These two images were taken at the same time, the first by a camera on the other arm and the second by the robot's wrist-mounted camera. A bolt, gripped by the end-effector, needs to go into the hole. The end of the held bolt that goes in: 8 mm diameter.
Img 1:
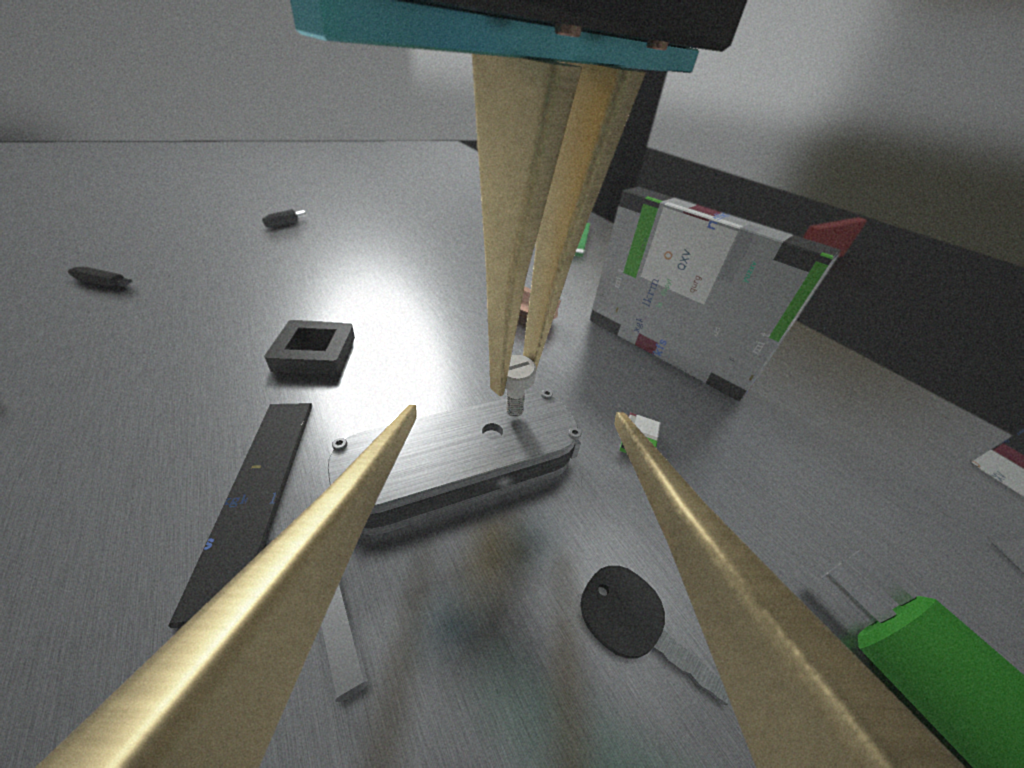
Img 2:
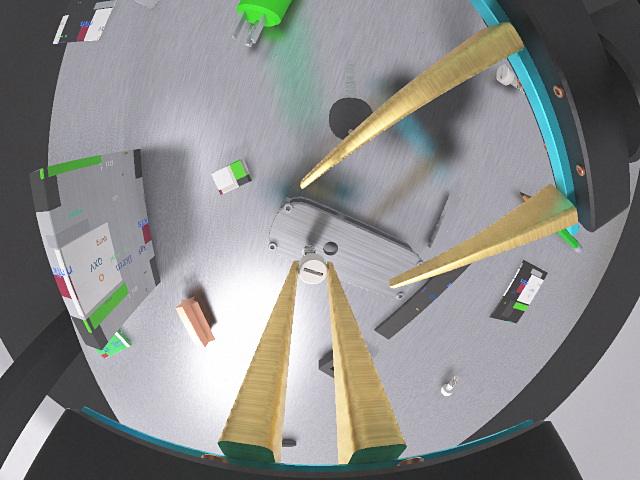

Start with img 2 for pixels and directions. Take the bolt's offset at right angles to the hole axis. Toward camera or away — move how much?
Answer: 1.0 mm away from the camera.

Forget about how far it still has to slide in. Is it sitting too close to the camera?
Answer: Yes

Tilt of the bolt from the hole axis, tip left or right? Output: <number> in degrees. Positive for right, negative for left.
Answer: -6
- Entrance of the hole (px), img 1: (492, 430)
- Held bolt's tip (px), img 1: (514, 410)
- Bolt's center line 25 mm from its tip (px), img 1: (517, 371)
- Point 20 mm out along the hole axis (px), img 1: (495, 397)
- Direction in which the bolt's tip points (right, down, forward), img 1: [-0.03, 0.69, 0.72]
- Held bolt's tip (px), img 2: (308, 250)
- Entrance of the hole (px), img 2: (330, 248)
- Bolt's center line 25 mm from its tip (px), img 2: (312, 269)
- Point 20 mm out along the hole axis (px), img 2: (332, 263)
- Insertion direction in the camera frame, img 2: [0.01, -0.39, 0.92]
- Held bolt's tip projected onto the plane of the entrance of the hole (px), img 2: (308, 248)
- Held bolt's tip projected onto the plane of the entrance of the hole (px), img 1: (513, 416)

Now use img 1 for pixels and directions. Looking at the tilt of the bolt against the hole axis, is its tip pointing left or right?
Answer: Right

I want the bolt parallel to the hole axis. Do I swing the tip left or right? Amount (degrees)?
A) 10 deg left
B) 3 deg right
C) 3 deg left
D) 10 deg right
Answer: C
